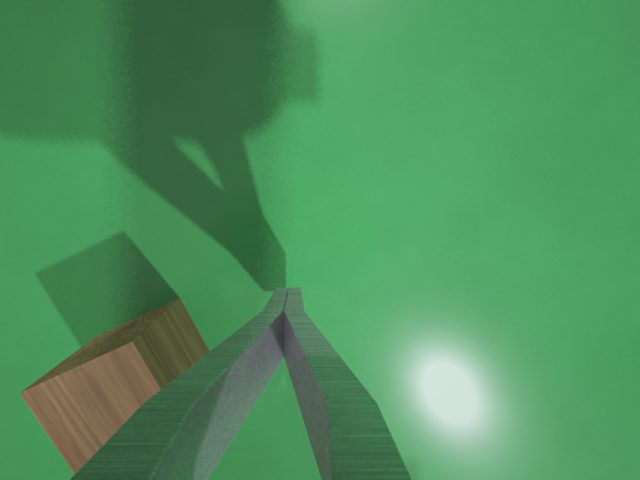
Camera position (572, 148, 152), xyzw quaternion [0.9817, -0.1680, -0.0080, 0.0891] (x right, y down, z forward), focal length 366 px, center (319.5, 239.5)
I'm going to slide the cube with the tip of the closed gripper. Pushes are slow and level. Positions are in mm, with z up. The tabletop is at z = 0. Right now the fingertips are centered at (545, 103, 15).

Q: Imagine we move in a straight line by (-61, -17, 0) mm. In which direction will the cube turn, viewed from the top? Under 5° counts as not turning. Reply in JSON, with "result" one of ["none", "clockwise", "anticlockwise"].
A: {"result": "clockwise"}

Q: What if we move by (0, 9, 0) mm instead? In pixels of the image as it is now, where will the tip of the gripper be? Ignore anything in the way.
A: (280, 288)

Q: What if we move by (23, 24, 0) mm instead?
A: (323, 232)

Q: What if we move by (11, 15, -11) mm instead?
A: (302, 258)
